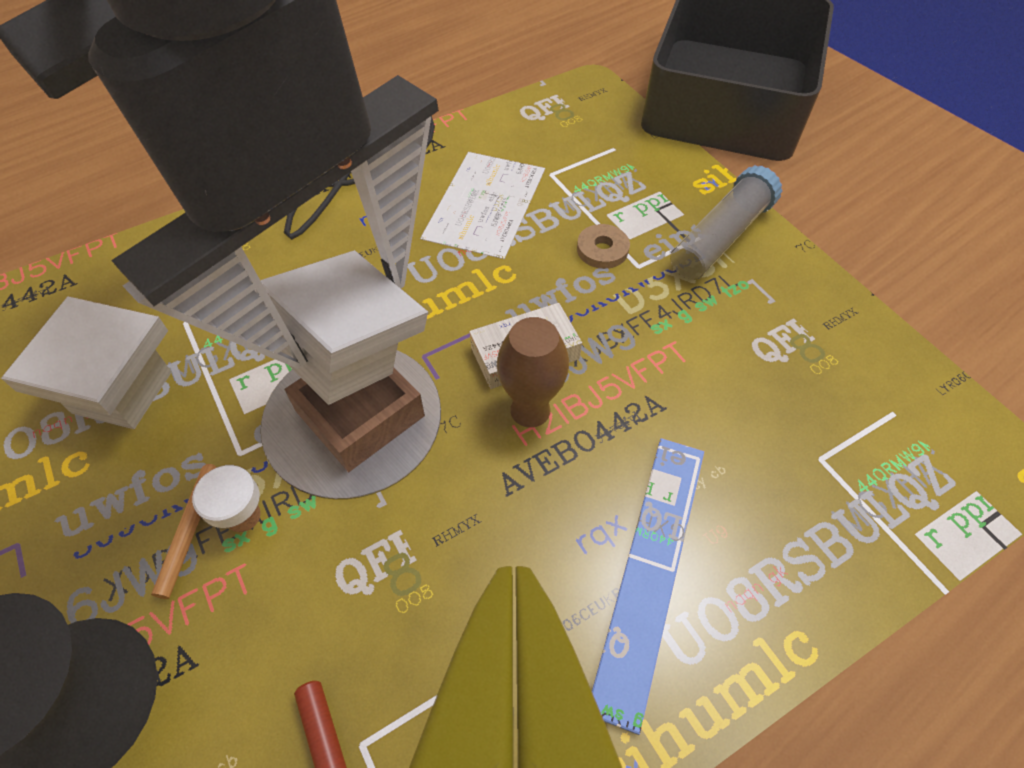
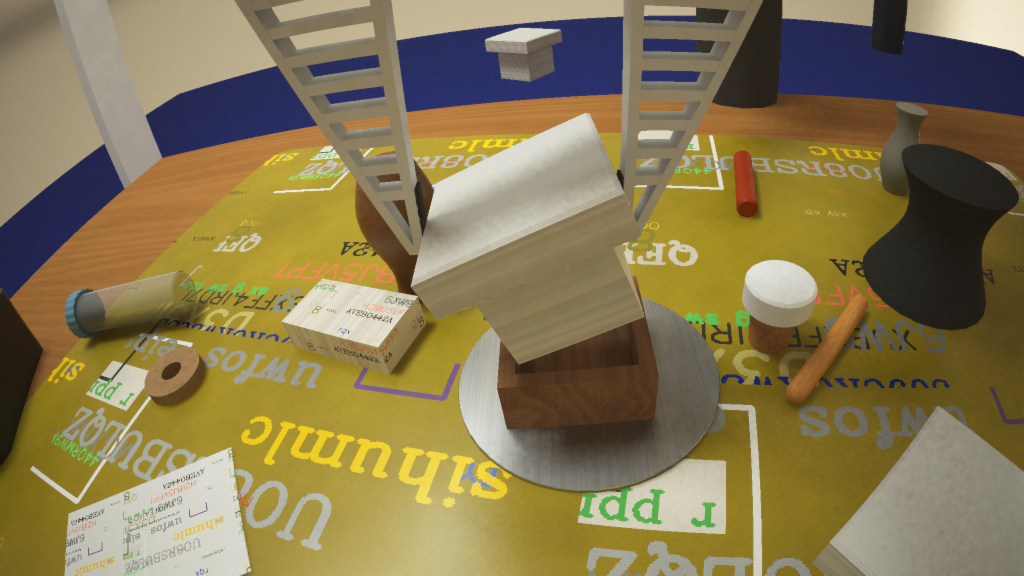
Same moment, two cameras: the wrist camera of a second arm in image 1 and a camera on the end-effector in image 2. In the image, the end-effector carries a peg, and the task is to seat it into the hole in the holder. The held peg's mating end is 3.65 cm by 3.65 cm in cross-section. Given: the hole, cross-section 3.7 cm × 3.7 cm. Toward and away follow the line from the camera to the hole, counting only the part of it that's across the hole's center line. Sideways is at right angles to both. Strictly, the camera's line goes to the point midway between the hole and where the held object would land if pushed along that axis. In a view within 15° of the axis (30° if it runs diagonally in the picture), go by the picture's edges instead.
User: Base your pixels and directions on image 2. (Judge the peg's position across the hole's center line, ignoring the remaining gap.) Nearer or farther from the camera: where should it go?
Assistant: farther
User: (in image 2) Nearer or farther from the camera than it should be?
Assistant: nearer
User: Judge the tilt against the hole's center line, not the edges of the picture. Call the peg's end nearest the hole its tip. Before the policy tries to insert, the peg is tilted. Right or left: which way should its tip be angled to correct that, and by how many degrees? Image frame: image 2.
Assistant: Left, 19 degrees
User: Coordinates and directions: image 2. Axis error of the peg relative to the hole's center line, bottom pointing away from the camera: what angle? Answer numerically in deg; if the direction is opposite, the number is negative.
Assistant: 0
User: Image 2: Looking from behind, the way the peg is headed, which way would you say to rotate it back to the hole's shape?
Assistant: Clockwise.
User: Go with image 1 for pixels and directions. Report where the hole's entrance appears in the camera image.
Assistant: [352, 391]
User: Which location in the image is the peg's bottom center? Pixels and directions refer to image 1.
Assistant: [336, 365]
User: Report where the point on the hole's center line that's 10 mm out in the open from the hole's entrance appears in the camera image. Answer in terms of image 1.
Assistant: [347, 380]
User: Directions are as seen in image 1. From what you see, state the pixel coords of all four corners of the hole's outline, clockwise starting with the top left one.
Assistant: [298, 389], [360, 347], [405, 393], [342, 439]
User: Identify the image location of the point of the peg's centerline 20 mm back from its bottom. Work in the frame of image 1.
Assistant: [340, 332]
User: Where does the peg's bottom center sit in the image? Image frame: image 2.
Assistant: [573, 298]
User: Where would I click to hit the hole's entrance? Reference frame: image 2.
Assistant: [573, 327]
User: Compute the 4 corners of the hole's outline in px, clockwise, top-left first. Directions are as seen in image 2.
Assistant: [518, 294], [624, 286], [639, 364], [514, 374]
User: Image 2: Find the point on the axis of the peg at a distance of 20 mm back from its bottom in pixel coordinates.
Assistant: [544, 247]
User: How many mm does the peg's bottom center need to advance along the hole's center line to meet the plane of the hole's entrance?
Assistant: 16.6 mm
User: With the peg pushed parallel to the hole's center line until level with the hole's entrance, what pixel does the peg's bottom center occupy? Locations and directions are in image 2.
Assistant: [576, 339]
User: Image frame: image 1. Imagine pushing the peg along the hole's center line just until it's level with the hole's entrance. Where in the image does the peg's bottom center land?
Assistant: [344, 384]
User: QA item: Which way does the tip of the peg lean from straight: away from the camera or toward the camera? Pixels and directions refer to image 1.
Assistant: The tip leans 6° toward the camera.
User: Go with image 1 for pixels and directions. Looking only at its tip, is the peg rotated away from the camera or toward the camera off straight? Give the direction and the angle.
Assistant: Toward the camera, 6°
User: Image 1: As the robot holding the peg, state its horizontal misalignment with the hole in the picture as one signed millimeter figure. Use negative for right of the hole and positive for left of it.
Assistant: +2.4 mm
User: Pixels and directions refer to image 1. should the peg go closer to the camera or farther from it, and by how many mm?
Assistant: closer to the camera, 5.3 mm
